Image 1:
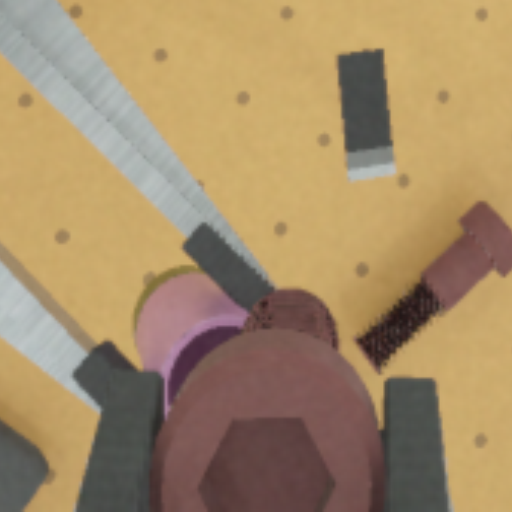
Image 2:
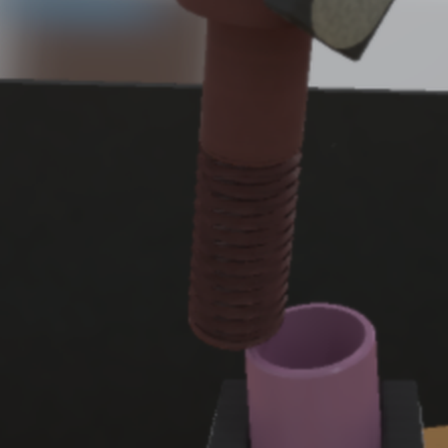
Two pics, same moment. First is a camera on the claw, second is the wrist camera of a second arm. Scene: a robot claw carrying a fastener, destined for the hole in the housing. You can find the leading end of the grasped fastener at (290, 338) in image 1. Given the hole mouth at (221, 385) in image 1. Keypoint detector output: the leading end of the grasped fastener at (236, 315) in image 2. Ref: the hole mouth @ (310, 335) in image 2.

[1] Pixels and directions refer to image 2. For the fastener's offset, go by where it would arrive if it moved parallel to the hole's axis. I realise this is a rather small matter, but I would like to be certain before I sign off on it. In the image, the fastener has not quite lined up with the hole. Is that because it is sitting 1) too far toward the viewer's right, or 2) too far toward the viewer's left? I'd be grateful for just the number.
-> 2
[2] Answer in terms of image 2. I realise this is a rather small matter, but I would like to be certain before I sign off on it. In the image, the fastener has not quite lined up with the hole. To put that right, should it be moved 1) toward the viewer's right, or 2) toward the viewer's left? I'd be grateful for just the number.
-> 1
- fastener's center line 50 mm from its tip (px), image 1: (274, 437)
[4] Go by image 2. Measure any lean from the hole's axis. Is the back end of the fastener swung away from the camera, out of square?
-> No
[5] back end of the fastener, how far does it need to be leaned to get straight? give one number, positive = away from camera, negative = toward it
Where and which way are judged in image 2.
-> +13°
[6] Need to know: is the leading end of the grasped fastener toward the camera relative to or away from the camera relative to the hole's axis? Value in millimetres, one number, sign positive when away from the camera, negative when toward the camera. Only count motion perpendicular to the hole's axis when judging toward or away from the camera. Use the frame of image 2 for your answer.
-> 5.2
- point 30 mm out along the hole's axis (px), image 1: (258, 448)
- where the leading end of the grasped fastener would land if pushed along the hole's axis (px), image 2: (237, 327)
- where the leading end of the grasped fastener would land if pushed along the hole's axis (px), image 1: (287, 335)
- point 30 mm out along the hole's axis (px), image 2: (299, 147)
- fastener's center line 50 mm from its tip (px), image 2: (261, 25)
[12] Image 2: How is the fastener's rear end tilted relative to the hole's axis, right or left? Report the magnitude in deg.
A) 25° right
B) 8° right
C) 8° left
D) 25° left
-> B
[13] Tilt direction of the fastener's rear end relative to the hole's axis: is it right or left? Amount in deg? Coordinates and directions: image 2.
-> right, 8°
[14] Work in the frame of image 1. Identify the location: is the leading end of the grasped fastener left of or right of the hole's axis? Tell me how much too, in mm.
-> right, 10.7 mm
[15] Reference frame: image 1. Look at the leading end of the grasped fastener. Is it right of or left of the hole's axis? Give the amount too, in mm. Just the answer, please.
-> right, 10.7 mm
